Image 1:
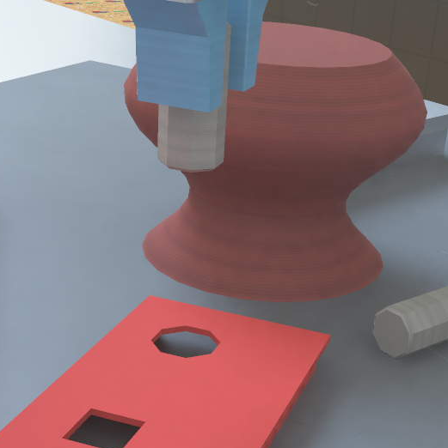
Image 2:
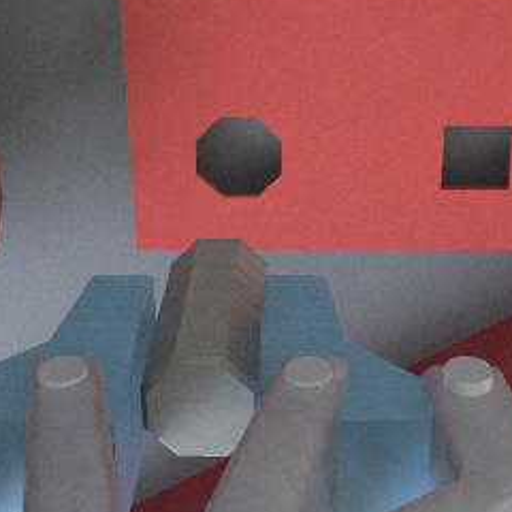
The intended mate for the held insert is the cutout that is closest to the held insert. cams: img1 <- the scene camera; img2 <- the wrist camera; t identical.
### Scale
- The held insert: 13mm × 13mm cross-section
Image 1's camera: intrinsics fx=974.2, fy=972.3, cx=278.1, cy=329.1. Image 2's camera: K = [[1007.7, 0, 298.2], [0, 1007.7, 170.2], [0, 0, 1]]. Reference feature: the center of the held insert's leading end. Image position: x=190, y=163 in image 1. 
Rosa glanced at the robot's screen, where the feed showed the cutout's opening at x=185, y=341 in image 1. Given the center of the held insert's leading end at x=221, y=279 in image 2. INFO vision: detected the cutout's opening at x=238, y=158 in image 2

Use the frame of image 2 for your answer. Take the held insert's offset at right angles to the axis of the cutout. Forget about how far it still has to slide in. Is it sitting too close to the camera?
No
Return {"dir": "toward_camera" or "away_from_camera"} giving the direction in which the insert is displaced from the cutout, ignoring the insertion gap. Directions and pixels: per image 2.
{"dir": "away_from_camera"}
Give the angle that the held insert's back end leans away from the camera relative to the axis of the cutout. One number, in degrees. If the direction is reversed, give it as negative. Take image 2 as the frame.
0
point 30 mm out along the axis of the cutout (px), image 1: x=191, y=221
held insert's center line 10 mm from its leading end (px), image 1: x=192, y=117
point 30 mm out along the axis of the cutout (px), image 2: x=227, y=231
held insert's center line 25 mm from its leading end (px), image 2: x=204, y=385
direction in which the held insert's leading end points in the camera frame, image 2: [0.00, -0.38, 0.92]
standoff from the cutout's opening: 43.0 mm
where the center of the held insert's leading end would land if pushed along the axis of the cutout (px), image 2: x=238, y=162
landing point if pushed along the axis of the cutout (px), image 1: x=182, y=340
